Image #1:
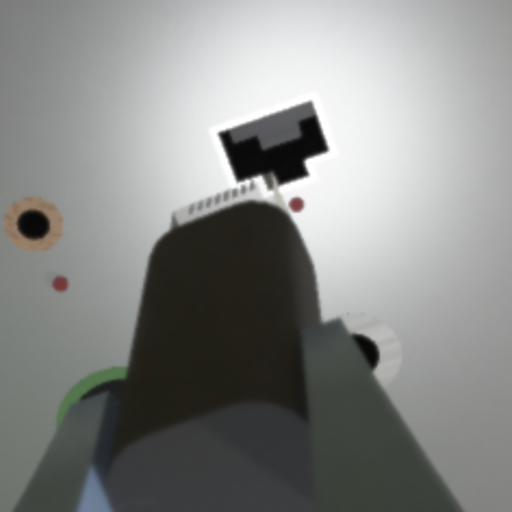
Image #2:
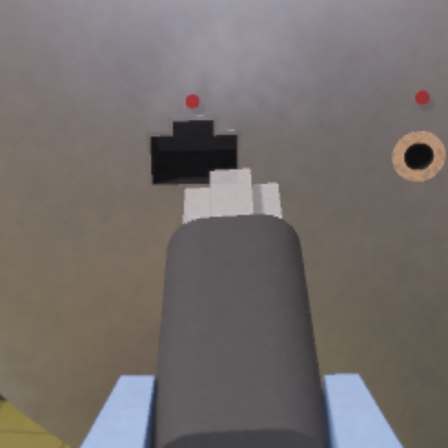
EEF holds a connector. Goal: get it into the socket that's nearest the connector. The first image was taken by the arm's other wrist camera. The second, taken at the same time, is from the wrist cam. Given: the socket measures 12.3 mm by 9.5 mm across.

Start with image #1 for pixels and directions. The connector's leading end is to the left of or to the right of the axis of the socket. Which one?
Left
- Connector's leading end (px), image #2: (233, 208)
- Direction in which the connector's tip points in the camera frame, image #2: [0.02, -0.44, 0.90]
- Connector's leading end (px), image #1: (234, 217)
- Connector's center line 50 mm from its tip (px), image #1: (226, 457)

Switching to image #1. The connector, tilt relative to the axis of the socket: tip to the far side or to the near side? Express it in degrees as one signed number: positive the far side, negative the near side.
3
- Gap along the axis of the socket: 19 mm
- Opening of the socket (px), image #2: (194, 160)
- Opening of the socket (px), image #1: (273, 142)

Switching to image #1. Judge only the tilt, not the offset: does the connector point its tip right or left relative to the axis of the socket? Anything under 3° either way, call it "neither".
neither

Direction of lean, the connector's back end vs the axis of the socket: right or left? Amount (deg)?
Left, 1°

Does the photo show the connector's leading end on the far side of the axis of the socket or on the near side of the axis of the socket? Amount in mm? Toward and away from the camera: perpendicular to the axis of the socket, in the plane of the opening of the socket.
Far side, 1 mm
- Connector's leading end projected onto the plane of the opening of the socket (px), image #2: (232, 159)
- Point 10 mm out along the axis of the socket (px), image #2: (192, 184)

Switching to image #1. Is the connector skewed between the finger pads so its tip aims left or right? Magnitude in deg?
Right, 1°
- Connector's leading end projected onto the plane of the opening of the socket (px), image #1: (231, 156)
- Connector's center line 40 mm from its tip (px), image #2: (238, 388)
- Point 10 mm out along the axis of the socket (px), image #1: (277, 171)
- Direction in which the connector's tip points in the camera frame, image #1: [0.03, -0.36, 0.93]
